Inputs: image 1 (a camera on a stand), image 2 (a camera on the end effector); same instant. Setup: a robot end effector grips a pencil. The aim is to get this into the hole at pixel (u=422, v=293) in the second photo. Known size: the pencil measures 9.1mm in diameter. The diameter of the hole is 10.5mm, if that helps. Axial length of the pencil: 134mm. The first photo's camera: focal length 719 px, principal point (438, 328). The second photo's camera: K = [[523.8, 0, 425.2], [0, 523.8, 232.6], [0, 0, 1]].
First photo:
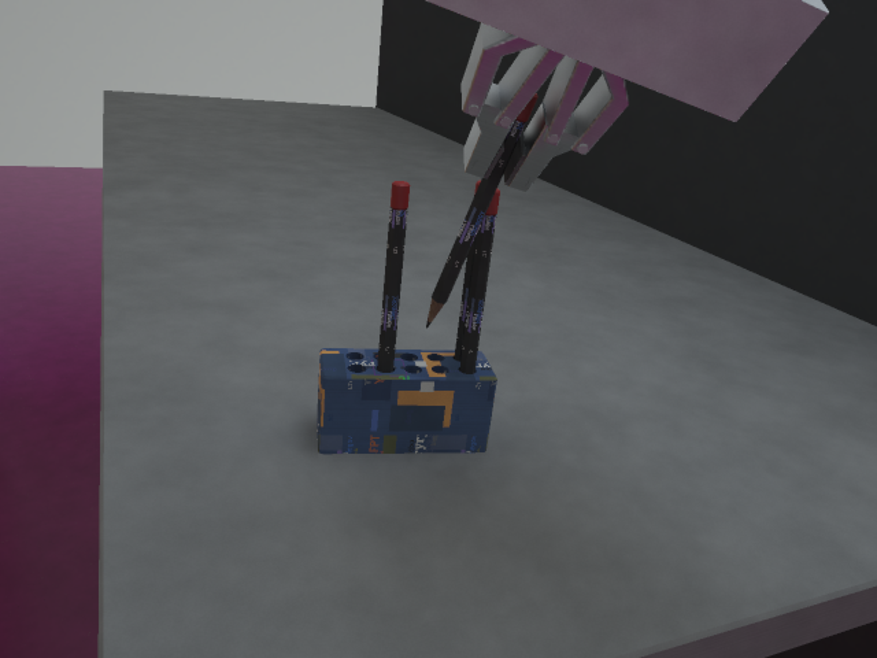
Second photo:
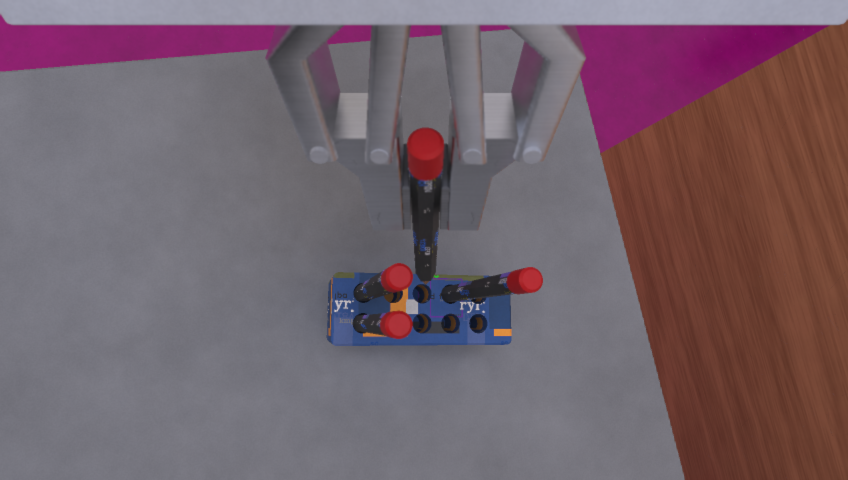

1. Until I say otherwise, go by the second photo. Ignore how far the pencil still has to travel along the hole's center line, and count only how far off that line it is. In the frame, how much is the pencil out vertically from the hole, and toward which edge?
3.5 mm, toward the top edge
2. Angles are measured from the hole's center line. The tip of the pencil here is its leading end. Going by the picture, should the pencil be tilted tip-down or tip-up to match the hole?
tip-up
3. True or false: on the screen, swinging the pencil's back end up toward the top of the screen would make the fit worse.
True
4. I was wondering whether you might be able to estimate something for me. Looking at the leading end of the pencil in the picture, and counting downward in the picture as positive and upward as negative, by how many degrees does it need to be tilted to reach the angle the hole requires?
-11°
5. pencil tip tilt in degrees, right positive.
13
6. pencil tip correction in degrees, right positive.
-13
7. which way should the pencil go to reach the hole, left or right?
right
